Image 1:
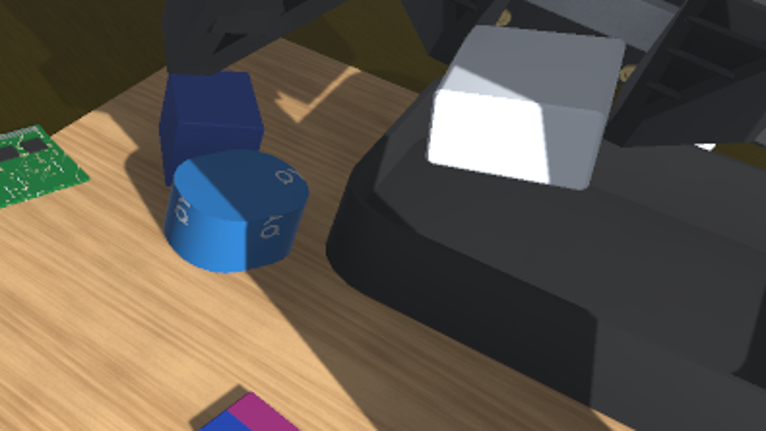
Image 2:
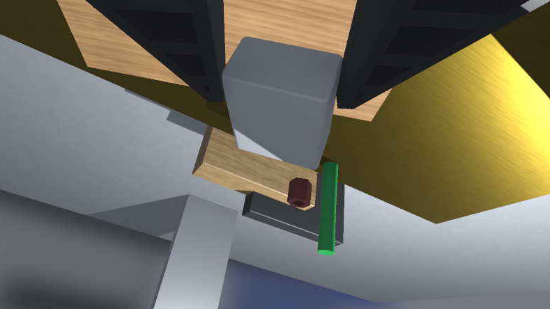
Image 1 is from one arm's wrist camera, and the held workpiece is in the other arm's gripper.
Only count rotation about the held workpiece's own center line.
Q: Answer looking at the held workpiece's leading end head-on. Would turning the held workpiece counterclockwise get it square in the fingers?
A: no
